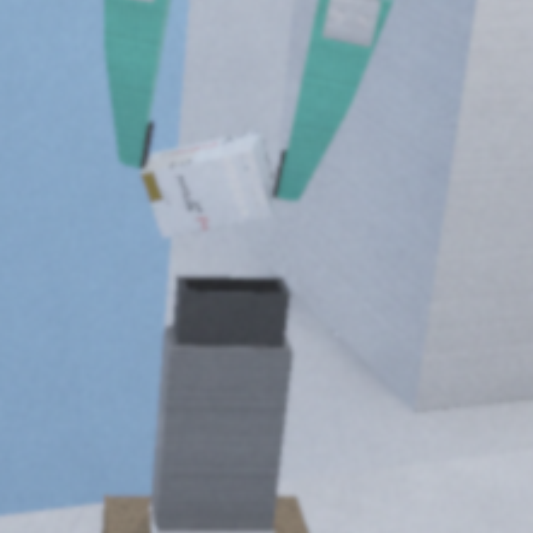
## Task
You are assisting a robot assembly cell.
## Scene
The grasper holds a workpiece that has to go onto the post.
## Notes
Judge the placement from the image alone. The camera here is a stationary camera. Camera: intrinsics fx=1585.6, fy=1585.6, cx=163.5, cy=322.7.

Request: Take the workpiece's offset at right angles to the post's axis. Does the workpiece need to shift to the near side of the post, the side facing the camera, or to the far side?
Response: near
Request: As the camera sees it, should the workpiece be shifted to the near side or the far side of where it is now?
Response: the near side
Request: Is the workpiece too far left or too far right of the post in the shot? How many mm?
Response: Left, 6.4 mm
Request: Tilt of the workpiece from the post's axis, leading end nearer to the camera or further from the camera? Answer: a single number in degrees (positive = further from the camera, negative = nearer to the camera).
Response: +3
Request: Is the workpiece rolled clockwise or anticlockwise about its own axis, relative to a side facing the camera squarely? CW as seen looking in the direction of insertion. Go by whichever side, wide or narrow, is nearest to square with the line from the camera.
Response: Clockwise
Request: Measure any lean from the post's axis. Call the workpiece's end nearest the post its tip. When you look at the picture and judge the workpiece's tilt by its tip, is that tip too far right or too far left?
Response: The tip is too far right.
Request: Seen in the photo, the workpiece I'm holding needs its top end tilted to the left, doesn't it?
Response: No
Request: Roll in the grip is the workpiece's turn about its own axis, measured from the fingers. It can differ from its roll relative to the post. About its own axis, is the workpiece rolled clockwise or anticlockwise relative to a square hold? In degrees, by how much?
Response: 2° clockwise
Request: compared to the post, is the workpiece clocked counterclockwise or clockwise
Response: clockwise
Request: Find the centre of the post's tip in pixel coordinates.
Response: (233, 284)
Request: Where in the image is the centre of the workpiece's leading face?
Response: (221, 217)
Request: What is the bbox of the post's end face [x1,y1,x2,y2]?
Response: [176, 275, 290, 294]
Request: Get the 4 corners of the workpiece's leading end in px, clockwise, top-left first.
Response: (173, 216), (280, 195), (272, 217), (162, 238)
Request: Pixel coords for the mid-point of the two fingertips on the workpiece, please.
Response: (209, 181)
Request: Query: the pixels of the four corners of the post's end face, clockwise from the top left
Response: (176, 275), (283, 277), (290, 294), (181, 291)
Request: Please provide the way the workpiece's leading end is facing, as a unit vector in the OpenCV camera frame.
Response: [0.31, 0.85, 0.42]
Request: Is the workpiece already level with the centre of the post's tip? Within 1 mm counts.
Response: No
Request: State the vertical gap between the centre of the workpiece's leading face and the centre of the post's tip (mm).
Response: 15.0
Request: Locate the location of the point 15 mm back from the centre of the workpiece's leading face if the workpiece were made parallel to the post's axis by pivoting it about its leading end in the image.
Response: (225, 179)
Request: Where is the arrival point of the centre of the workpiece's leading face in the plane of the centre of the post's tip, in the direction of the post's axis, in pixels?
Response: (218, 253)
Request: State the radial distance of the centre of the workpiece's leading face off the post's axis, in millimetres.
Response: 29.4
